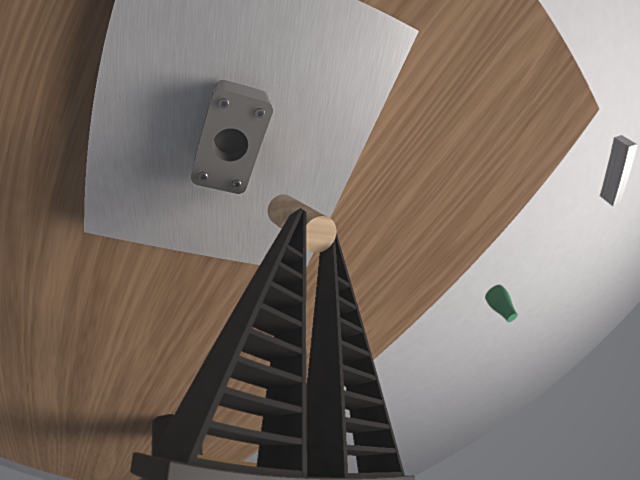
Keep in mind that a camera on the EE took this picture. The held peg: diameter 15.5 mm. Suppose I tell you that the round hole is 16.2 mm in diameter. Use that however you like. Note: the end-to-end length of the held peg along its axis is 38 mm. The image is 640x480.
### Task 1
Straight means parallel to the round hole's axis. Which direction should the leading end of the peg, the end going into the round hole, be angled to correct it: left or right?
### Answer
right
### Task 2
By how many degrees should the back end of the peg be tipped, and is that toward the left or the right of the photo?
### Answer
17.0°, toward the left.
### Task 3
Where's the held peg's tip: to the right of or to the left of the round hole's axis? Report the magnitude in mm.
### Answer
19.3 mm right
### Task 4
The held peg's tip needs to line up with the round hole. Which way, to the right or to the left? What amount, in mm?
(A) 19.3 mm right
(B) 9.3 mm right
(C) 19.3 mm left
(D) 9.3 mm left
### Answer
C
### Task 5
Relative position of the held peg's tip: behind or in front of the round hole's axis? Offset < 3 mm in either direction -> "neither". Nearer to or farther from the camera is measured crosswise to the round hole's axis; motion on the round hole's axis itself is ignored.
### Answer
behind
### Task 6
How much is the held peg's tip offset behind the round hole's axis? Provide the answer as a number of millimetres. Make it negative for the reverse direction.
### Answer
35.9
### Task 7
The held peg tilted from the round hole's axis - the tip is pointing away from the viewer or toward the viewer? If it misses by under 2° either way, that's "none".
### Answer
away
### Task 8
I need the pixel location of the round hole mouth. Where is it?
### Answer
(230, 145)
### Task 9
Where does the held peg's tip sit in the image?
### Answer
(282, 209)
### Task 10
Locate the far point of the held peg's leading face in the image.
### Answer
(285, 223)
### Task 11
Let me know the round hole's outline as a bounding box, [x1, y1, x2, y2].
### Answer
[212, 128, 248, 161]
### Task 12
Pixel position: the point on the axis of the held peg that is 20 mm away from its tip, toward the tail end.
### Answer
(299, 221)
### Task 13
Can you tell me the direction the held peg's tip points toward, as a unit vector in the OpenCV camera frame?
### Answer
[-0.48, -0.32, 0.82]
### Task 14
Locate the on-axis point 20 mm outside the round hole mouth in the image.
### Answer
(230, 163)
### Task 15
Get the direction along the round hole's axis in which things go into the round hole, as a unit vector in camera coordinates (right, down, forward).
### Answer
[-0.22, -0.58, 0.78]
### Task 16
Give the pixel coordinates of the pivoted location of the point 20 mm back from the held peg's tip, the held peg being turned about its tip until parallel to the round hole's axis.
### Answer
(288, 233)
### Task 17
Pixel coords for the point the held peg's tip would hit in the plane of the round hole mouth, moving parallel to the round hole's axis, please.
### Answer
(280, 204)
